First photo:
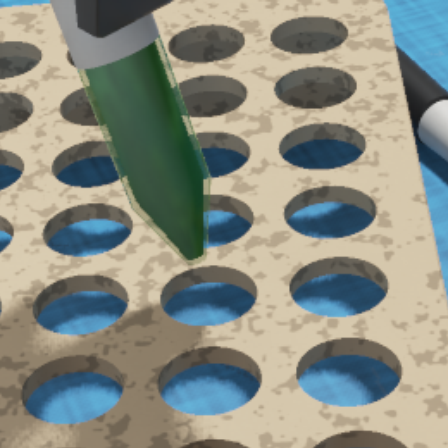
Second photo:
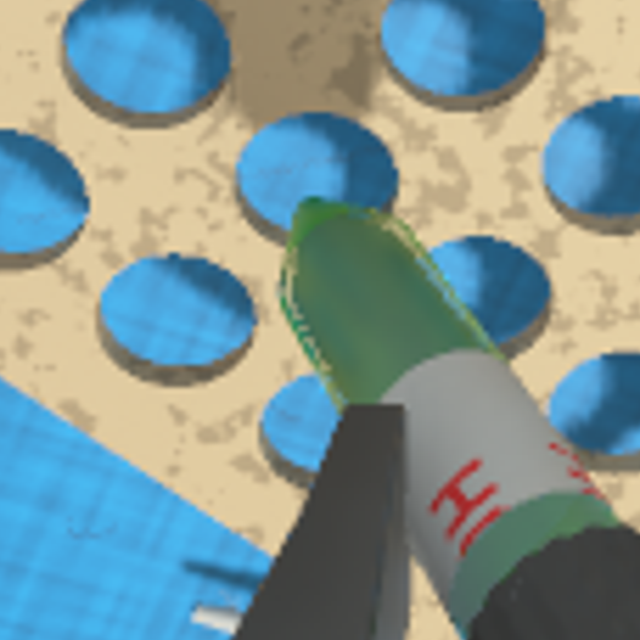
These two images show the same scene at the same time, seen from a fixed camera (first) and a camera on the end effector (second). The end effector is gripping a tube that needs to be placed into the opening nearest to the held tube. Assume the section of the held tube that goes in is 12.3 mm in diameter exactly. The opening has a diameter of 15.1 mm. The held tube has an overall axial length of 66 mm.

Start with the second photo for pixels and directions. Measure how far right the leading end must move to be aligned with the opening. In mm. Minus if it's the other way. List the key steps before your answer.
Leading end at [310, 212], opening at [316, 184]
Gap along the axis ≈ 7.5 mm
Pushed straight in, it lands at [314, 167]
Its miss has a component of 3.2 px left
Scale that way ≈ 11.02 px/mm
Offset = 3.2 / 11.02 = 0.3 mm
Answer: 0.3
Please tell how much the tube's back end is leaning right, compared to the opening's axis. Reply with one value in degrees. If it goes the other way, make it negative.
20
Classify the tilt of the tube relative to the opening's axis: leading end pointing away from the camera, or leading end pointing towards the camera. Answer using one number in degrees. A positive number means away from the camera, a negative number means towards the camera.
4
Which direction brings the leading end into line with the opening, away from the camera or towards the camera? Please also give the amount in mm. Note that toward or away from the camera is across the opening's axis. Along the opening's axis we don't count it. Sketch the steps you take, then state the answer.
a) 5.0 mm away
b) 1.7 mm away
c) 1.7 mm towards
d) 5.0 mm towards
The second photo: leading end at [310, 212], opening at [316, 184]
The first photo: leading end at [196, 260], opening at [208, 295]
Let g be the gap along the axis, d the offset away from the second photo's camera, and s the offset to the right in the second photo
s ≈ -0.3 mm
In the second photo it looks 2.4 mm out along the axis: 0.52 g + 0.85 d = 2.4
In the first photo it looks 5.2 mm out along the axis: 0.8 g + 0.33 d + 0.5 s = 5.2
Solving: g = 7.4 mm, d = -1.7 mm
Answer: b
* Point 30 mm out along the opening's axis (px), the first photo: [192, 120]
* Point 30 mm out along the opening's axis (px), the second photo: [296, 394]
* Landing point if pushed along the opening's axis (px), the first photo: [200, 300]
